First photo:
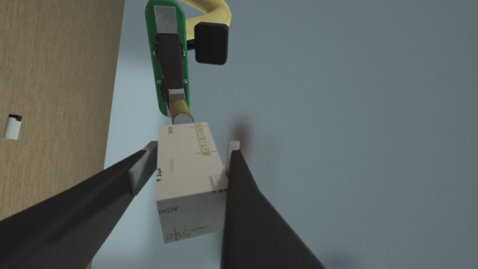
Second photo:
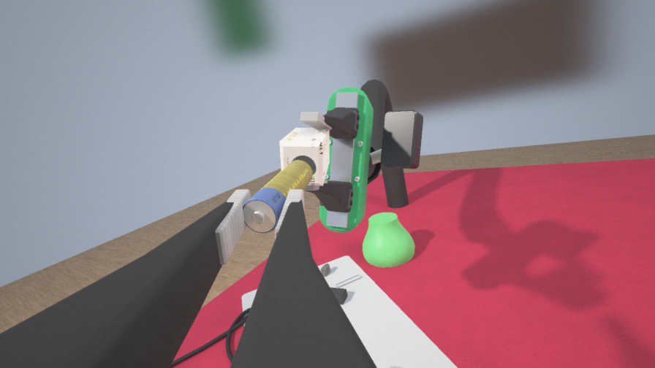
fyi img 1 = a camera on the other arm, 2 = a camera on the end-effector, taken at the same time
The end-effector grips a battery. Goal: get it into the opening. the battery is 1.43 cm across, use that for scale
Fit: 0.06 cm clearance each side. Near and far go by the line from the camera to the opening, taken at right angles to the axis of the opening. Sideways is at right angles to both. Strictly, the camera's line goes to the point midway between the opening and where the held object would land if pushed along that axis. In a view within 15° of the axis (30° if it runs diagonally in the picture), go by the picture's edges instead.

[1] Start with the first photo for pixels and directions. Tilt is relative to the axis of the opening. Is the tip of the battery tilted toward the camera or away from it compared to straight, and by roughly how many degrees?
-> Toward the camera, 8°

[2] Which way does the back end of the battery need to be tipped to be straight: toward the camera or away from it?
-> The back end needs to be tipped toward the camera.

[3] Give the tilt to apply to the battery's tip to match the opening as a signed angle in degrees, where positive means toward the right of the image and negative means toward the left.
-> -2°

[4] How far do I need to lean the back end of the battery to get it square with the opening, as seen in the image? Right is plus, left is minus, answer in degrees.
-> 2°

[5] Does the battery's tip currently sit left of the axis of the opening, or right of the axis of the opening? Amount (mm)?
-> right, 2.9 mm

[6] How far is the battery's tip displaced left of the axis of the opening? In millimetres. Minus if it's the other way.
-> -2.9

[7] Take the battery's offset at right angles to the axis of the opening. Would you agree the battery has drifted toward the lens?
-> Yes
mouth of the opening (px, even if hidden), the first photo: (181,138)
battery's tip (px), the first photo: (183,122)
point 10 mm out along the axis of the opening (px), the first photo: (180,130)
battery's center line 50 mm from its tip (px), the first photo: (177,103)
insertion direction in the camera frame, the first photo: [0.29, 0.51, -0.81]
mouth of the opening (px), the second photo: (303,168)
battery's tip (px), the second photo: (299,172)
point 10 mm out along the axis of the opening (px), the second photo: (300,173)
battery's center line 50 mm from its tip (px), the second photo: (259,216)
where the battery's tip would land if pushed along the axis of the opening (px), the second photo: (305,163)
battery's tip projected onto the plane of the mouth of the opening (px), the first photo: (185,136)
